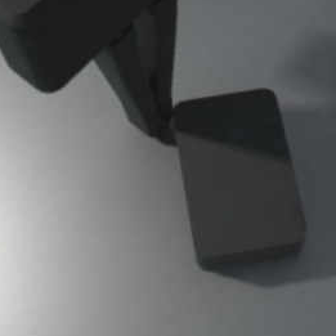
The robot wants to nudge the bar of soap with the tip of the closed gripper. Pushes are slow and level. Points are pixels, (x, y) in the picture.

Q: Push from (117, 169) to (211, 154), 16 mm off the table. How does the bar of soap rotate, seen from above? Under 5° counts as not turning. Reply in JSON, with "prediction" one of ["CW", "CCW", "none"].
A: {"prediction": "CW"}
